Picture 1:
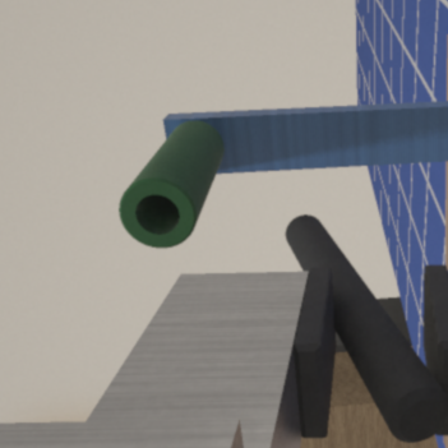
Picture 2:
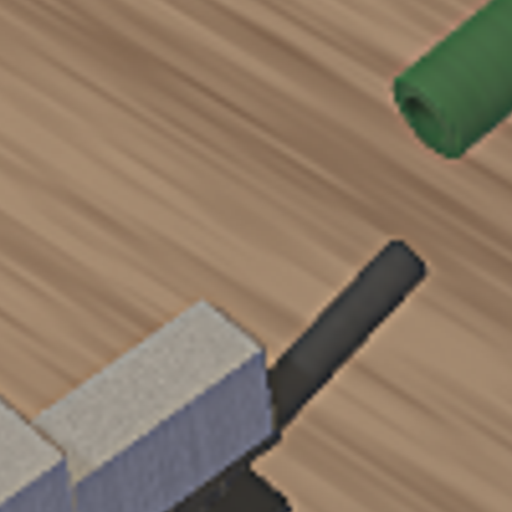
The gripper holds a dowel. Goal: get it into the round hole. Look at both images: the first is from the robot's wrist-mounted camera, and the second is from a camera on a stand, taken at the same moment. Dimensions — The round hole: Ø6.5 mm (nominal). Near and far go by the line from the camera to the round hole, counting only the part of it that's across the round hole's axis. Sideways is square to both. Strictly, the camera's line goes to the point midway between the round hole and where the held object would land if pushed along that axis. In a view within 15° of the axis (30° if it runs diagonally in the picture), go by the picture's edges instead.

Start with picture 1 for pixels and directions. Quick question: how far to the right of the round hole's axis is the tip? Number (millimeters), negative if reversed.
21.3
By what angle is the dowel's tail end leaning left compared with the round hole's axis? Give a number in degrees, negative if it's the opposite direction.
-11
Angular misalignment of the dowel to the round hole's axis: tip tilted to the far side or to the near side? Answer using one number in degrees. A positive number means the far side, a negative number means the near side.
4
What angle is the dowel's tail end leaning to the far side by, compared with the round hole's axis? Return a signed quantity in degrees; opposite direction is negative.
-4
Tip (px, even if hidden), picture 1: [303, 231]
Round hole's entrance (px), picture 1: [157, 214]
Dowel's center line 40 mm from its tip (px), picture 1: [397, 379]
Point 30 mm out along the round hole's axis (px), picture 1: [101, 311]
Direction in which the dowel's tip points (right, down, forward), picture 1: [-0.32, -0.40, 0.86]
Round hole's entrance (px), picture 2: [424, 119]
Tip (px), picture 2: [412, 253]
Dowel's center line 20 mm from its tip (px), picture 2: [291, 383]
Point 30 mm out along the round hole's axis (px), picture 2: [223, 286]
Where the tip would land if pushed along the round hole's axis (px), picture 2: [439, 230]
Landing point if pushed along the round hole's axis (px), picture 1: [303, 221]
